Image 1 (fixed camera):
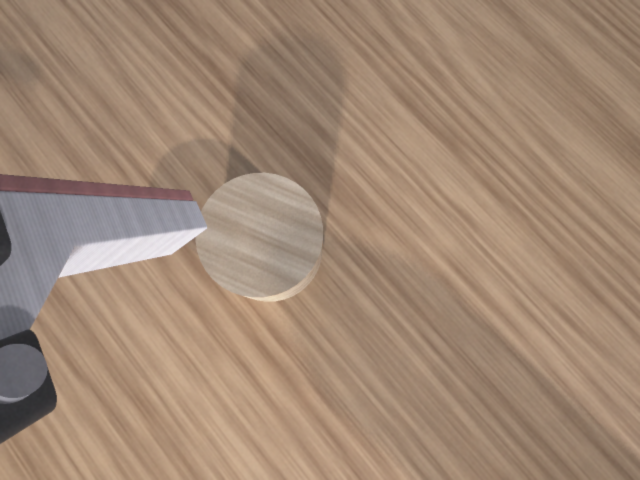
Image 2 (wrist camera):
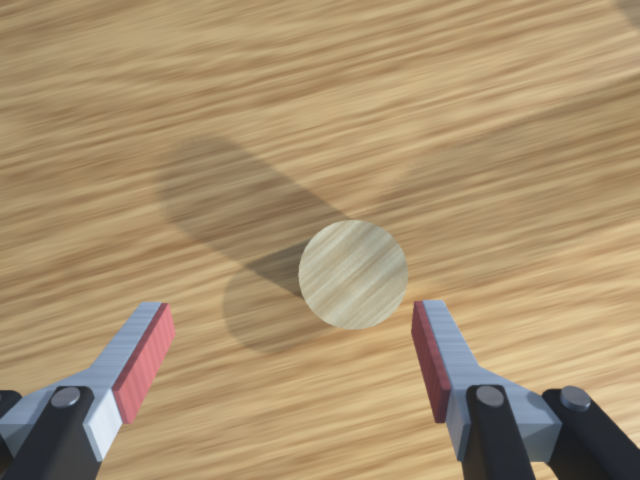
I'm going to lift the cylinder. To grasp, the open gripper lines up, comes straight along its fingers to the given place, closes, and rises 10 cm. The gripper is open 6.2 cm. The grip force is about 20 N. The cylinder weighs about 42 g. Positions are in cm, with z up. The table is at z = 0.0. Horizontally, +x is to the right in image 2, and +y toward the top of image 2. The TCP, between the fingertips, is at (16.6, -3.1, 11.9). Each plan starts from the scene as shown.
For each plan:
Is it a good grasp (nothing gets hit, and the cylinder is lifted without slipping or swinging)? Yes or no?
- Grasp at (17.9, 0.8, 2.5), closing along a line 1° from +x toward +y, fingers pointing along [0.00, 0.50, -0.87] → No
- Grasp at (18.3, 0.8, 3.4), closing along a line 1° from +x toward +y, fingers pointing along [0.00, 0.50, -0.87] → No
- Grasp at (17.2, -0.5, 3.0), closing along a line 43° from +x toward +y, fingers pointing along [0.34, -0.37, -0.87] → No
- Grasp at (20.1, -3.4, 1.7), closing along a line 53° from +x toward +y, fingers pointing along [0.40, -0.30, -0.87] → Yes
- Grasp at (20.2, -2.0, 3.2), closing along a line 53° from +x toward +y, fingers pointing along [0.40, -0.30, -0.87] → No
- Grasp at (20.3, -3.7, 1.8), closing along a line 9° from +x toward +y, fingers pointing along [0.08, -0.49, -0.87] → No
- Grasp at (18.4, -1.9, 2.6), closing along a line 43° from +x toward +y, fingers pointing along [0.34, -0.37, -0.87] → Yes
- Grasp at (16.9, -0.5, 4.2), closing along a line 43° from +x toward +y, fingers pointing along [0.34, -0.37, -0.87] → No
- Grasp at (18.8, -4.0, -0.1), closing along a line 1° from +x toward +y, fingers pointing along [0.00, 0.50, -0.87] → No
